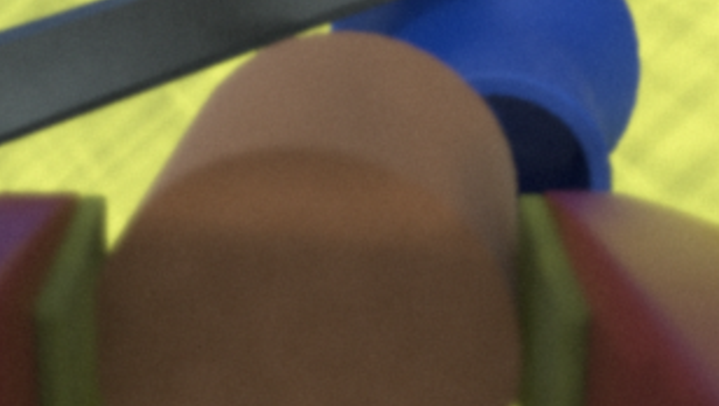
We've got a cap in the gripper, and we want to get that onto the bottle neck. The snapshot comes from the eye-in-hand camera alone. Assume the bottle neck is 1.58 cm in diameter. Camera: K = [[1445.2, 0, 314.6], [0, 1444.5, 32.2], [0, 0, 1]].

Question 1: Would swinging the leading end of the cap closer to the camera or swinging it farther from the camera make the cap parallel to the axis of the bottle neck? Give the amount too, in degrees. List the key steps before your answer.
Leading end at (346, 192)
20 mm back along its center line: (307, 332)
If it were straight, that would be at (323, 344)
The difference has a component of 10.7 px closer to the camera
At about 17.01 px/mm, that's 10.7 / 17.01 = 0.6 mm
Its back end leans asin(0.6 / 20) = 2° that way, so its leading end points farther from the camera
Final answer: 2° closer
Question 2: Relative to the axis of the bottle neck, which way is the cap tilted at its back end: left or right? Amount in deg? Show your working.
Leading end at (346, 192)
20 mm back along its center line: (307, 332)
If it were straight, that would be at (323, 344)
The difference has a component of 16.3 px left
At about 19.0 px/mm, that's 16.3 / 19.0 = 0.9 mm
Its back end leans asin(0.9 / 20) = 3° that way, so its leading end points right
Final answer: 3° left
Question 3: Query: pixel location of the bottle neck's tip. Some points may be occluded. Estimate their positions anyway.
(492, 186)
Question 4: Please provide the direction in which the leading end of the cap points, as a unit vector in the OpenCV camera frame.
[0.12, -0.26, 0.96]
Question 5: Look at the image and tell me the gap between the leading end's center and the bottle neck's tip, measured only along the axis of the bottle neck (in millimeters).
1.5
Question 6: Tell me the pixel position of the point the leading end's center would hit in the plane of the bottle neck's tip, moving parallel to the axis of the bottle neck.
(347, 183)
